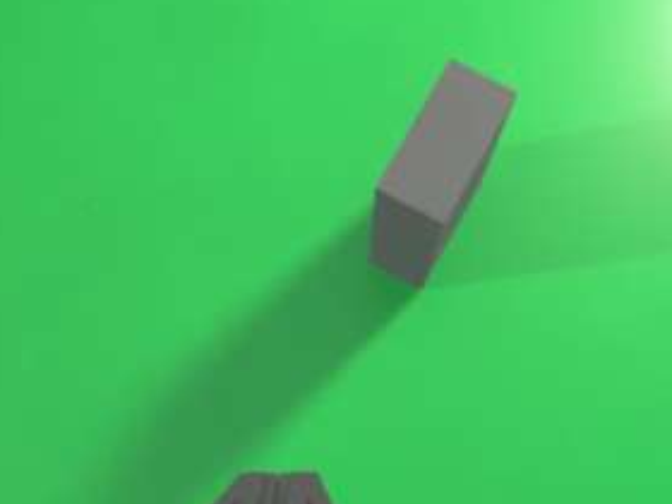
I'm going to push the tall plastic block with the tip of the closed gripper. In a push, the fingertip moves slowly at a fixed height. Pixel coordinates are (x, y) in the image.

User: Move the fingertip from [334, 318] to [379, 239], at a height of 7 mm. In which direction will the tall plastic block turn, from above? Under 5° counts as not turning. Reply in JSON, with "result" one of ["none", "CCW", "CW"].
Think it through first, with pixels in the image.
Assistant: In the image, it goes mostly up.
The center of mass is at [434, 187]. Projected to the push's height, it's at [425, 219].
The push's line passes left of the center of mass.
Pushing up, left of the center of mass, turns it clockwise.
Answer: {"result": "CW"}
